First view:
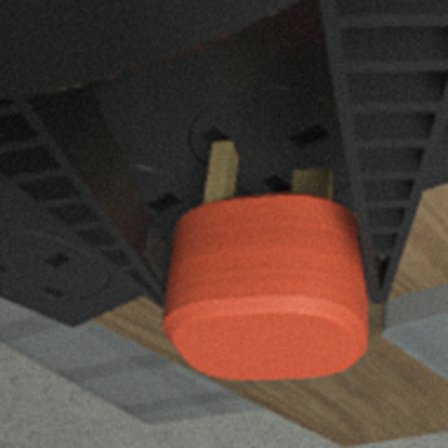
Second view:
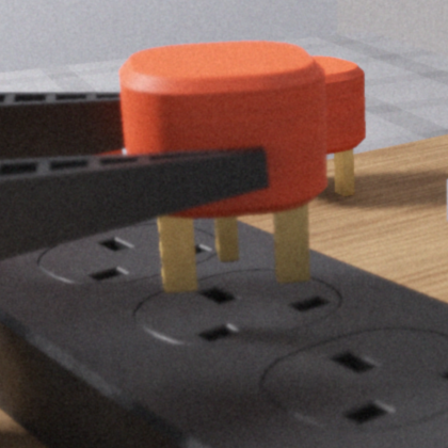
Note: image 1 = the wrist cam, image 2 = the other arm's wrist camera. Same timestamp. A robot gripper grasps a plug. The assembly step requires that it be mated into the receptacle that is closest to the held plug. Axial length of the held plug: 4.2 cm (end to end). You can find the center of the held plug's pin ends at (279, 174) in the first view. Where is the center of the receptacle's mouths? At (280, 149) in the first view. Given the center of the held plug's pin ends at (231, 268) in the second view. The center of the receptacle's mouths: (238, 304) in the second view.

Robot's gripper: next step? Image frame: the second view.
Roll the plug 27° counterclockwise, as seen from its tail end. Shift the plug 0.8 mm right. Then guide it straight in.
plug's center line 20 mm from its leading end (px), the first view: (272, 252)
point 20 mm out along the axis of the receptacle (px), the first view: (273, 222)
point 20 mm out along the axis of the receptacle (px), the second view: (231, 210)
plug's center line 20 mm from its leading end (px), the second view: (226, 172)
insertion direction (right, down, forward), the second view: [0.04, 0.90, 0.42]
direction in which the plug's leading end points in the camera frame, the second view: [0.03, 0.91, 0.42]
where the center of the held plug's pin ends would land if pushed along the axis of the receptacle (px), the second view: (234, 304)
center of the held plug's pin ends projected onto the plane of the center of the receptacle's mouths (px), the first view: (282, 147)
